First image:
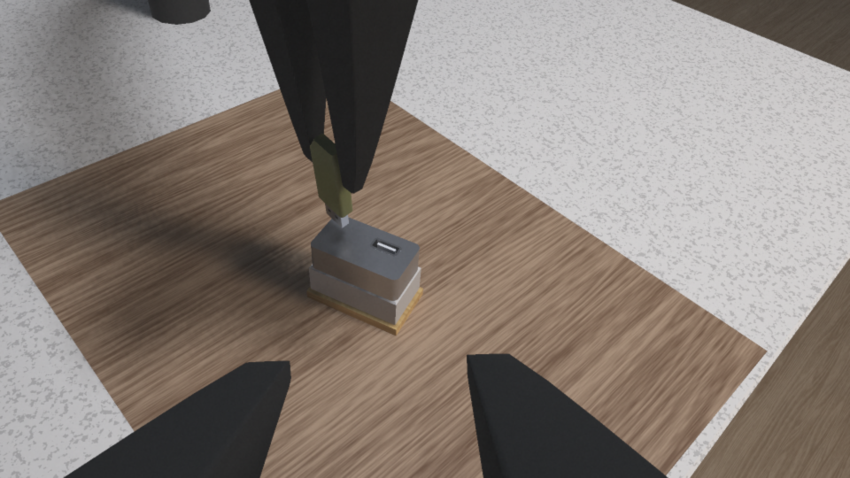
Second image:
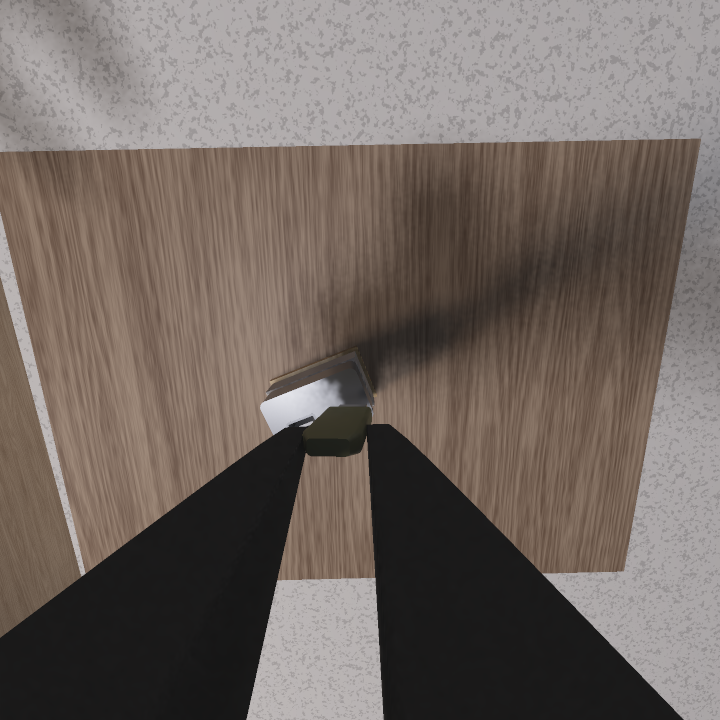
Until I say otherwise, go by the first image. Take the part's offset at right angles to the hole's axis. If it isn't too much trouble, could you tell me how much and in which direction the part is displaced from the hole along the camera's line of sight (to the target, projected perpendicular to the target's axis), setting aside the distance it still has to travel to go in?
12.2 mm away from the camera

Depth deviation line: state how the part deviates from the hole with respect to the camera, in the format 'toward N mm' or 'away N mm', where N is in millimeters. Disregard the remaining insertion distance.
away 12.2 mm

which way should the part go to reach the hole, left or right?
right

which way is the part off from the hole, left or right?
left

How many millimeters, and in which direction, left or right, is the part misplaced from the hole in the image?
22.8 mm, left

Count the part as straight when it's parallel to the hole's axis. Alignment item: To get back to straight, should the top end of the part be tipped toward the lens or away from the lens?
The top end should be tipped 11° away from the lens.

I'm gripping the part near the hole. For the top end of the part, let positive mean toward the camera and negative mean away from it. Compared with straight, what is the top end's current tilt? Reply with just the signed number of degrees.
11

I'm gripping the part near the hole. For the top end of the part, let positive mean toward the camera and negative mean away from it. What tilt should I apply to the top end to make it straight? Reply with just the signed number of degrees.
-11

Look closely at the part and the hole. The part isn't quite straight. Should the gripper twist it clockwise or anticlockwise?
anticlockwise

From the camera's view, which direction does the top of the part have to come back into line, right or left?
Right

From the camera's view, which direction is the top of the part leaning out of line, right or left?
Left

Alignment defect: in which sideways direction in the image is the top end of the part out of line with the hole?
Left
